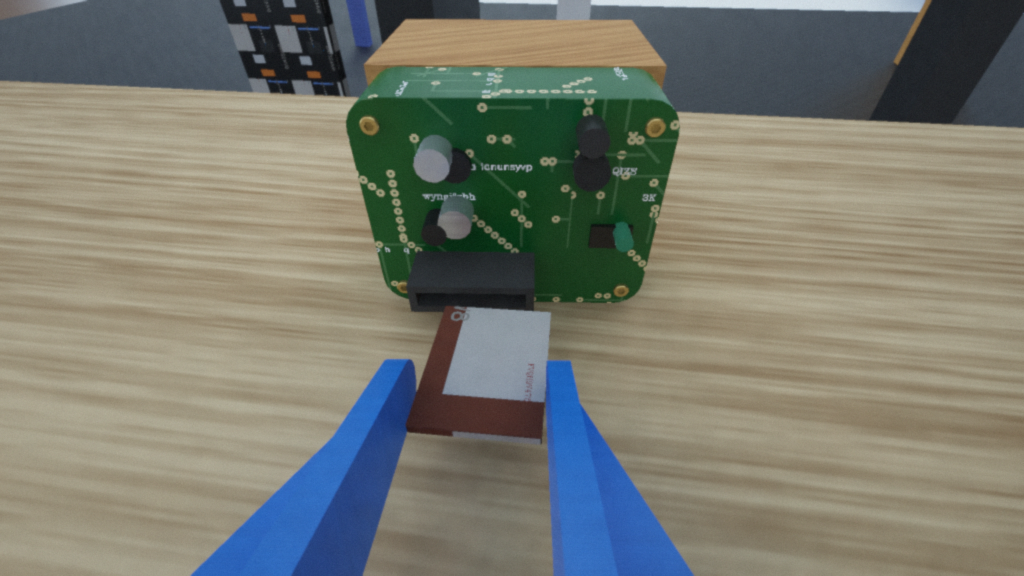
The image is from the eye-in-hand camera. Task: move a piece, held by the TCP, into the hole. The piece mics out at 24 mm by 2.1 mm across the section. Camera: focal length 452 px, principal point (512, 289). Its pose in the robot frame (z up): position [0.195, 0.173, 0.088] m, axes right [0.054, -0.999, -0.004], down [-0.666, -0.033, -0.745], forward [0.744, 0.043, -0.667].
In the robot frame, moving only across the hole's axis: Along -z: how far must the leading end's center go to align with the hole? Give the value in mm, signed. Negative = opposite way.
1.7

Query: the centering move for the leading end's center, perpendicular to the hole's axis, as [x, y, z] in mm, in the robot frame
[-0.2, 6.8, -1.7]

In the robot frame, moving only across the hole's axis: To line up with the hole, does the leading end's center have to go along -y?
no

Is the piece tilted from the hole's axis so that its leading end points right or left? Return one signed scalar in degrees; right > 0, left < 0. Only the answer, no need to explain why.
5

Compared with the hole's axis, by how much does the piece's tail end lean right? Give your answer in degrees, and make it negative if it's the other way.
-5

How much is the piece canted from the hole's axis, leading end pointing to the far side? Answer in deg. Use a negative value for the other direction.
1

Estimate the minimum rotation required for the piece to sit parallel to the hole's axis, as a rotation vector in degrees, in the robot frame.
[0, -2, 5]

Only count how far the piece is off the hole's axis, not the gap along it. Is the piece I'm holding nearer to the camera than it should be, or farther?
It's nearer than it should be.

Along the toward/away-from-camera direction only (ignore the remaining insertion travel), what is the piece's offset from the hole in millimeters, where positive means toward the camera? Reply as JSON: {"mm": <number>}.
{"mm": 2.5}

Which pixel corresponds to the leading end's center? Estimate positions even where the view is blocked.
(498, 311)

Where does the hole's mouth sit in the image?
(471, 300)

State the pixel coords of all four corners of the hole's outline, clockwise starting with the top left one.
(415, 292), (526, 294), (525, 308), (417, 306)

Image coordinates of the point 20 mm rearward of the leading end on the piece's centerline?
(483, 381)

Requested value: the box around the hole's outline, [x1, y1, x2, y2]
[415, 292, 526, 308]

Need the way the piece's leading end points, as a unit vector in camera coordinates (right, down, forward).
[0.11, -0.64, 0.76]

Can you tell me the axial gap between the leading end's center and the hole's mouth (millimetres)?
5.5

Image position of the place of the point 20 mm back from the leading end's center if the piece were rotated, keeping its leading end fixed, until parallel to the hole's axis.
(492, 384)

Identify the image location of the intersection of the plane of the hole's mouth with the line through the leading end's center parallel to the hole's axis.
(499, 295)
